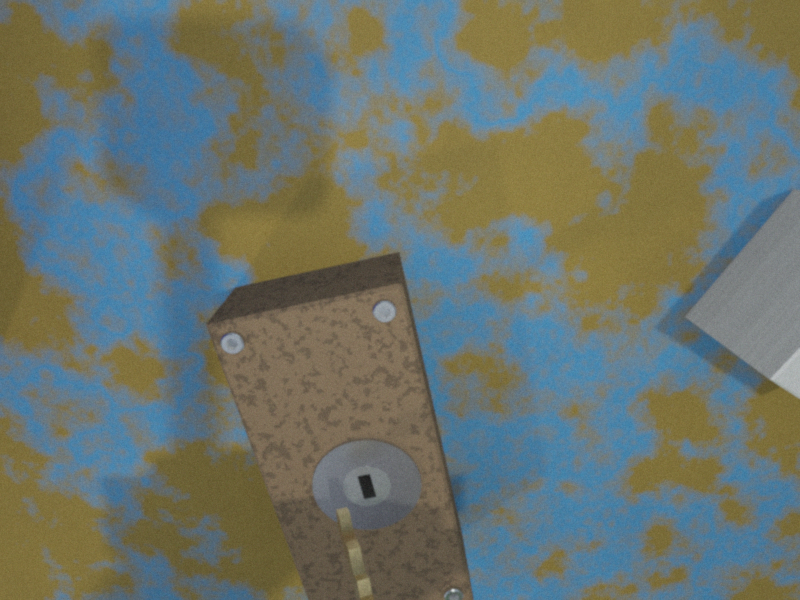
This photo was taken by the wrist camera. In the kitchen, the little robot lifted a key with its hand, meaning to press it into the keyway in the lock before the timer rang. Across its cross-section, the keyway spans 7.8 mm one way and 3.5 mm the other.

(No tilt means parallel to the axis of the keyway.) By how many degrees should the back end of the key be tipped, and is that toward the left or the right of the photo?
18°, toward the left.
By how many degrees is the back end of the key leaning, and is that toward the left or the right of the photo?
18°, toward the right.
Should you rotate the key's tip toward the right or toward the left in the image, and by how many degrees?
Toward the right, 18°
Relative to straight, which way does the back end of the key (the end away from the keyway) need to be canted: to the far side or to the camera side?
Camera side
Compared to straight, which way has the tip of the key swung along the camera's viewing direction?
Toward the camera
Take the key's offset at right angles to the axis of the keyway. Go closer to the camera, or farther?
Farther.
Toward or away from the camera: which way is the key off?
Toward the camera
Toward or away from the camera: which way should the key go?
Away from the camera
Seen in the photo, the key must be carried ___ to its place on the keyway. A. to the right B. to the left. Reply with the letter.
A
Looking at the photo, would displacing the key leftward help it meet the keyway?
No
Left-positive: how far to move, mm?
-6.1 mm
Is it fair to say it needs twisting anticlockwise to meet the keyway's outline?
Yes
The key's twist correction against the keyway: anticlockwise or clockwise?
The twist correction is anticlockwise.
